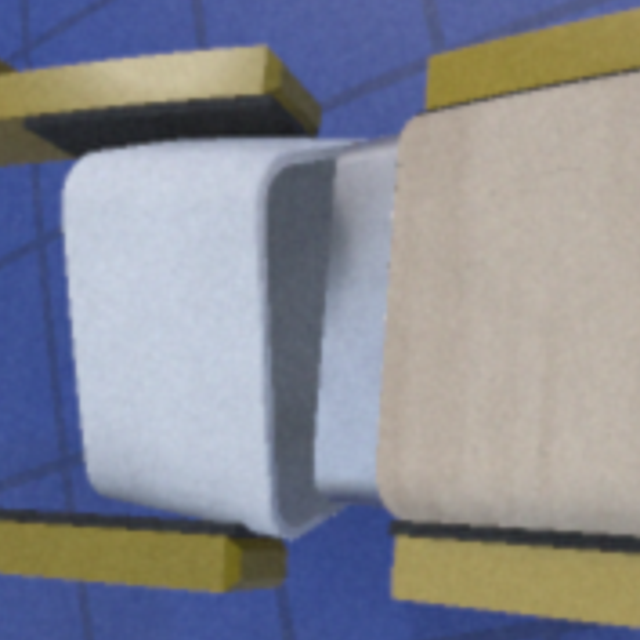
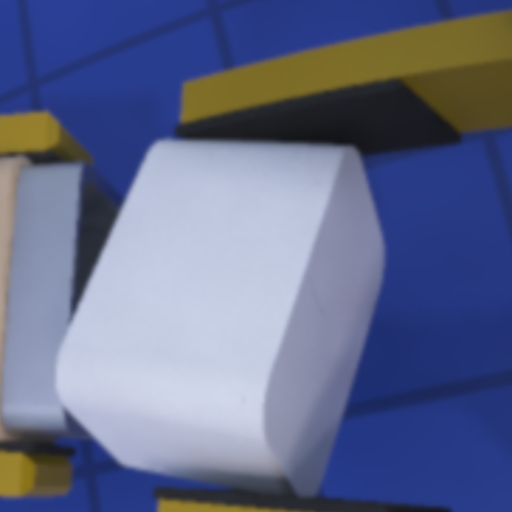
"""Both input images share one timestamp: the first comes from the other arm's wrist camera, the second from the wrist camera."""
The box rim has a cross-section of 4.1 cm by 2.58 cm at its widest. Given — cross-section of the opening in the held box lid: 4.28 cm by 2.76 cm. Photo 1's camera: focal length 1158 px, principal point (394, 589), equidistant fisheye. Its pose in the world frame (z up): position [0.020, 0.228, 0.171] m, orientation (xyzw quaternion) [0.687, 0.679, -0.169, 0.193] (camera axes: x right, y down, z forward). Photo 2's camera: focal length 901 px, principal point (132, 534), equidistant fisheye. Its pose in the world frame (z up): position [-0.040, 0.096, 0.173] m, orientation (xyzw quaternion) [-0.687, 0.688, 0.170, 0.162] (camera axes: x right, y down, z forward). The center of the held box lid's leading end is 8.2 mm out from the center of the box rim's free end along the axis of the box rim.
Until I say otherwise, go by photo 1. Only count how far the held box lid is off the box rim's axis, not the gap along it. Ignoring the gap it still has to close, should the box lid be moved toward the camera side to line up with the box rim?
No

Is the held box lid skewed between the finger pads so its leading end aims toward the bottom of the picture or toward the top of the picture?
down

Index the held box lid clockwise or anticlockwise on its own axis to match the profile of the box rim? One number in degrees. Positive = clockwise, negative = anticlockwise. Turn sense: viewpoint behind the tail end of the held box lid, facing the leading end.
-21

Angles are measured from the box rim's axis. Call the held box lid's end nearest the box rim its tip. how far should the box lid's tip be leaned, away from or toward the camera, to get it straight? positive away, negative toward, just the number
-11°

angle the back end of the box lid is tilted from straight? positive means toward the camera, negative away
+11°

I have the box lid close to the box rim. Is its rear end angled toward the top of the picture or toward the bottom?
Top

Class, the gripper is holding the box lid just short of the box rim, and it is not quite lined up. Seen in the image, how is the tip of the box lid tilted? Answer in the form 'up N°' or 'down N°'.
down 10°

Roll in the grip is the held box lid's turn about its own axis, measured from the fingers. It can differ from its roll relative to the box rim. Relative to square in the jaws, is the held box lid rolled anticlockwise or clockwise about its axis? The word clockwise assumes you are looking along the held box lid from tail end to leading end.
clockwise
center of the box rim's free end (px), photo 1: (401, 332)
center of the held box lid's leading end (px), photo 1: (337, 335)
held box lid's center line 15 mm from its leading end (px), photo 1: (238, 323)
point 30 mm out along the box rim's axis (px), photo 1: (233, 347)
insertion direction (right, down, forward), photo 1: [0.75, 0.08, -0.65]
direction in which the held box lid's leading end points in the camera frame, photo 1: [0.87, 0.21, -0.45]
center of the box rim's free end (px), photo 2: (99, 305)
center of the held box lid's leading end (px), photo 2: (146, 302)
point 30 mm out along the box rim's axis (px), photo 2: (292, 309)
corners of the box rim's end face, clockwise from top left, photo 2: (81, 154), (130, 204), (115, 440), (62, 432)
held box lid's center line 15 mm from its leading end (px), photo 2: (237, 312)
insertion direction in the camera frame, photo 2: [-0.96, -0.08, 0.27]
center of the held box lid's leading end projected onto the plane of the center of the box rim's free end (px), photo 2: (95, 302)
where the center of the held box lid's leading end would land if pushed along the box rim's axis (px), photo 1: (388, 330)
